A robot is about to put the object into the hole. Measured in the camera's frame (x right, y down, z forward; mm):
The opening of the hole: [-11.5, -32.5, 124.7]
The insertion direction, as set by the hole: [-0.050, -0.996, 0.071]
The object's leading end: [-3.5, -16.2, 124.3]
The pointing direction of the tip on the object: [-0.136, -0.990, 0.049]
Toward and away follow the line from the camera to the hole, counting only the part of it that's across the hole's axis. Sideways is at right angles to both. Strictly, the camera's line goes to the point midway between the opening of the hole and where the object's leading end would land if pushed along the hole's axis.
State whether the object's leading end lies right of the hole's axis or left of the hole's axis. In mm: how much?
7.2 mm right
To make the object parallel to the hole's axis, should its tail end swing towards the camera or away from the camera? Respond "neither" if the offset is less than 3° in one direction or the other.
neither
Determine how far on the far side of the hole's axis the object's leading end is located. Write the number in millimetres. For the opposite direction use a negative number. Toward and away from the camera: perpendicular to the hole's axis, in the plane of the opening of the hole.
+0.4
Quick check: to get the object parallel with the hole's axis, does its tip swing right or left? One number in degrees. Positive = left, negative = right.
-5
